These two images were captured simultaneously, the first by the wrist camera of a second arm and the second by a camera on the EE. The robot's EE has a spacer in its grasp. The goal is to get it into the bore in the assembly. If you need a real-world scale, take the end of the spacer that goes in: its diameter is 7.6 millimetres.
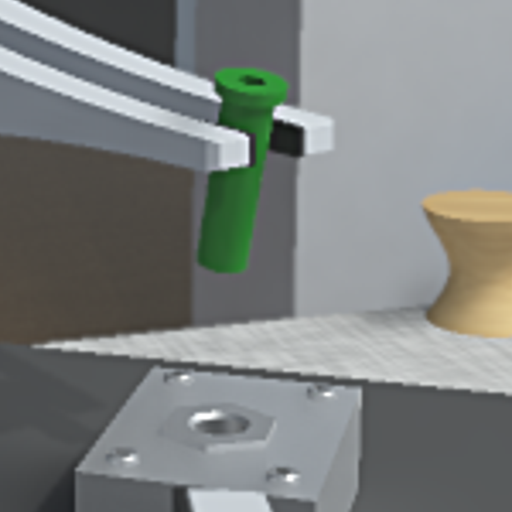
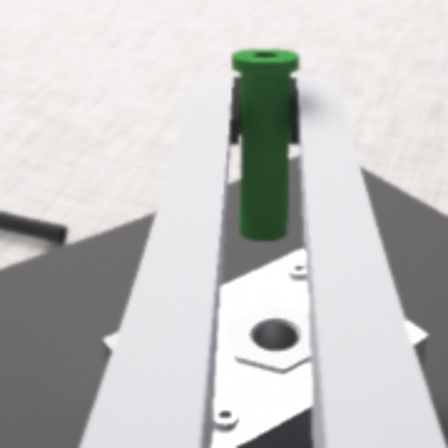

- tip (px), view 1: [221, 261]
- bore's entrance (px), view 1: [219, 423]
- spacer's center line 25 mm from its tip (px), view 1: [247, 105]
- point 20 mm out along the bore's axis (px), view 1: [221, 295]
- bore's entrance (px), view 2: [276, 334]
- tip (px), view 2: [263, 232]
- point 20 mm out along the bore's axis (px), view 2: [277, 243]
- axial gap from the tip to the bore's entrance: 24.1 mm
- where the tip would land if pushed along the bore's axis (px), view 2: [263, 344]
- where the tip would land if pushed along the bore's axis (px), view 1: [219, 414]
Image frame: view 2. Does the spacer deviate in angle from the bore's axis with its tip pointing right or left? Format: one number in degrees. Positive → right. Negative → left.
-0.3
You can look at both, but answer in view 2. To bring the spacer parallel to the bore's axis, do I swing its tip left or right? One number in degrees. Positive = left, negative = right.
-0.3
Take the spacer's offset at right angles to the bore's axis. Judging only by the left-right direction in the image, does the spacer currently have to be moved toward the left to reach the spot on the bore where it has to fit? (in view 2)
No
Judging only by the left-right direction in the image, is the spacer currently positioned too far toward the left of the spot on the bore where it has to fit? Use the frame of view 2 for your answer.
Yes
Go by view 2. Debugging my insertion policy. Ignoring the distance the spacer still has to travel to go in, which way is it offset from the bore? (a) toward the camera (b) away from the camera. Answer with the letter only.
a
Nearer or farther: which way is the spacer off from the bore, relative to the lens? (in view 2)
Nearer
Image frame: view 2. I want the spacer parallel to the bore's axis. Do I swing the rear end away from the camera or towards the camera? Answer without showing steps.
towards
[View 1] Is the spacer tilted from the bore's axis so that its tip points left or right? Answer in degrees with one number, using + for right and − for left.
-7.8
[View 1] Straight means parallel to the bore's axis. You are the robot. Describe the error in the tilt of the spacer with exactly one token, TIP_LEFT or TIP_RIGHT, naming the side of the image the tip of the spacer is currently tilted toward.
TIP_LEFT
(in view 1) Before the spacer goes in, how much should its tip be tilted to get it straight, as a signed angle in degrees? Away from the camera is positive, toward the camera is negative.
-10.1°
